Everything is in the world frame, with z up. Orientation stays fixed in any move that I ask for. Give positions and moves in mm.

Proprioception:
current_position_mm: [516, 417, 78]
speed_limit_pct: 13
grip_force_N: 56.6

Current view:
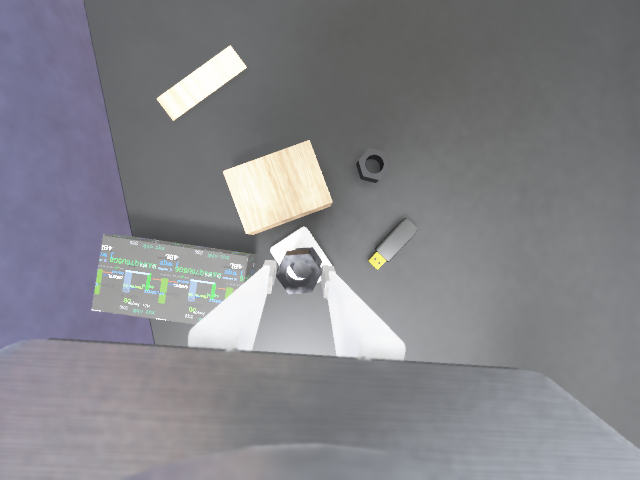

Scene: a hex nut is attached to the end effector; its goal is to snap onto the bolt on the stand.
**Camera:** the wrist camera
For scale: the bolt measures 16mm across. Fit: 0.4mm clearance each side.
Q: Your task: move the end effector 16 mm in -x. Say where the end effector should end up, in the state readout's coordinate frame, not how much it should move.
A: [500, 417, 78]
